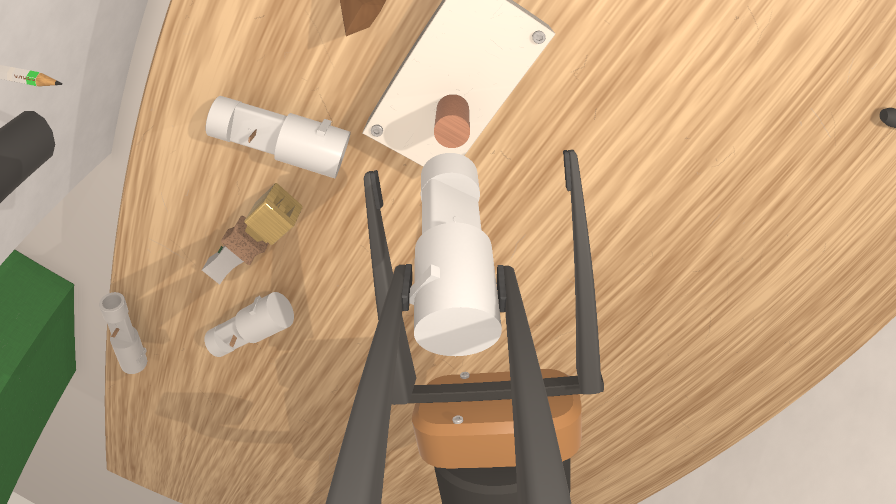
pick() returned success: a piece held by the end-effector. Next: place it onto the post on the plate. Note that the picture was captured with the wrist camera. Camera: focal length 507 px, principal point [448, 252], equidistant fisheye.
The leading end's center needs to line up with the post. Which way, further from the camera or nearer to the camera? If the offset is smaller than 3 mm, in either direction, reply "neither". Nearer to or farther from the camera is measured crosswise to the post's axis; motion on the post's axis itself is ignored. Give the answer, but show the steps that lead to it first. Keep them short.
Leading end at [449, 175], post at [451, 131]
Gap along the axis ≈ 23.5 mm
Pushed straight on, it lands at [450, 149]
Its miss has a component of 17.3 px further from the camera
Scale that way ≈ 2.12 px/mm
Offset = 17.3 / 2.12 = 8.2 mm
Final answer: Nearer
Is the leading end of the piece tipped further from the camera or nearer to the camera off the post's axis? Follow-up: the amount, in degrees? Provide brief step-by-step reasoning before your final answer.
If it were straight, the piece would be seen about 29° from end-on
It's seen about 38° from end-on
Its rear end leans 38 - 29 = 9° further from the camera, so its leading end points nearer to the camera
Final answer: 9° nearer
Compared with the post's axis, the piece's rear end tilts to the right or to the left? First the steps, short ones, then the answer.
Leading end at [449, 175]
50 mm back along its center line: [454, 272]
If it were straight, that would be at [445, 253]
The difference has a component of 9.8 px to the right
At about 3.18 px/mm, that's 9.8 / 3.18 = 3.1 mm
Its rear end leans asin(3.1 / 50) = 4° that way, so its leading end points to the left
Final answer: Right
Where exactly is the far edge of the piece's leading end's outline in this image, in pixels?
[448, 196]
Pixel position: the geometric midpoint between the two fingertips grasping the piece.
[454, 271]
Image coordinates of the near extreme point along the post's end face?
[452, 115]
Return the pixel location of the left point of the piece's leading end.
[421, 175]
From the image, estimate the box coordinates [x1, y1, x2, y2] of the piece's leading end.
[421, 152, 477, 196]
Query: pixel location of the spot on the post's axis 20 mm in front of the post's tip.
[451, 152]
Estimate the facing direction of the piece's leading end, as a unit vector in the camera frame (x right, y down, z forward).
[-0.03, -0.73, 0.68]
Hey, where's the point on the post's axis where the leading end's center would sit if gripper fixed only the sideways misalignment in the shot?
[450, 156]
